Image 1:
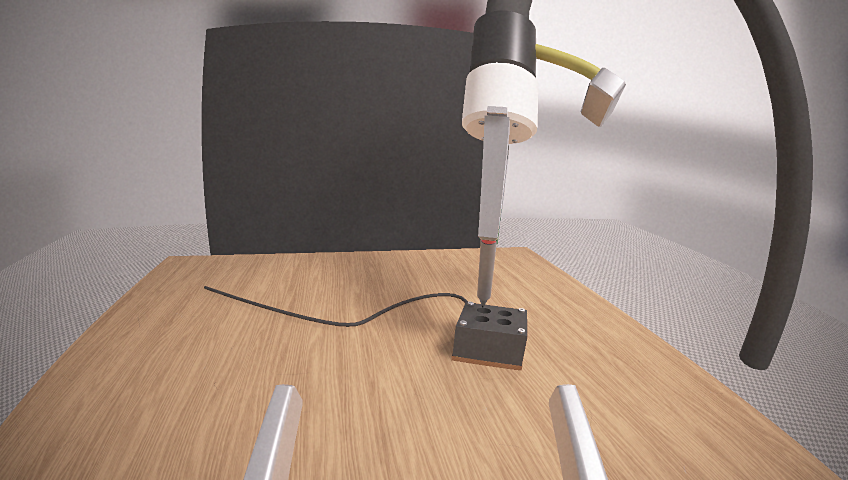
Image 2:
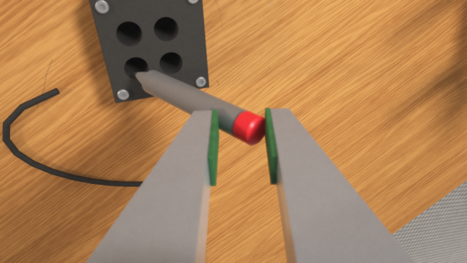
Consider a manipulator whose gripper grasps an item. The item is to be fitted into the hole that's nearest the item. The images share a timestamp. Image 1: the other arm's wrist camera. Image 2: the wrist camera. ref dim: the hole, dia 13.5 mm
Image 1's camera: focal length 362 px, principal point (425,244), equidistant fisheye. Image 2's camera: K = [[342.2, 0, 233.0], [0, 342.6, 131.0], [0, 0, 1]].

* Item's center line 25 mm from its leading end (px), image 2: (160,85)

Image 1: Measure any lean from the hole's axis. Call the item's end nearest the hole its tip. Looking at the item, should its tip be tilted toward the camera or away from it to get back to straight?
toward

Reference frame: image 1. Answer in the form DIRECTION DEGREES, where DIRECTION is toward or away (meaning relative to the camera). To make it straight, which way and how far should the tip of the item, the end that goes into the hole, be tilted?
toward 29
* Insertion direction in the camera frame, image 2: [-0.30, -0.53, 0.79]
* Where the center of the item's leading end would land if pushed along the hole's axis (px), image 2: (134,71)
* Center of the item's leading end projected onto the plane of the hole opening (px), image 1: (482,309)
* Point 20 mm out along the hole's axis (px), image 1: (486,290)
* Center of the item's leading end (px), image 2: (134,73)
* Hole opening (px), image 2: (136,68)

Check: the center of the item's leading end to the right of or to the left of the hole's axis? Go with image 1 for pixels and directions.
Left

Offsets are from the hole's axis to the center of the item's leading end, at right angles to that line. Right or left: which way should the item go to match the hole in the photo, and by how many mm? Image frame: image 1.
Right, 1.6 mm

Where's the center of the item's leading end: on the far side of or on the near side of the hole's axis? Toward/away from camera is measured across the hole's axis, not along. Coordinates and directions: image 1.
Far side

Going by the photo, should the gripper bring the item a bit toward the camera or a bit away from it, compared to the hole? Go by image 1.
A bit toward the camera, 1.7 mm.
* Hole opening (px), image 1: (484,310)
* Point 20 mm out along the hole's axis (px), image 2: (139,83)
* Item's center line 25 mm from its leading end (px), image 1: (484,289)
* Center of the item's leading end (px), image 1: (482,307)

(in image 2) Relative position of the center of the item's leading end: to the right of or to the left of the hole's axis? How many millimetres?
1.6 mm left

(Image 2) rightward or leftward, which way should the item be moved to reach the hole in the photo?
rightward
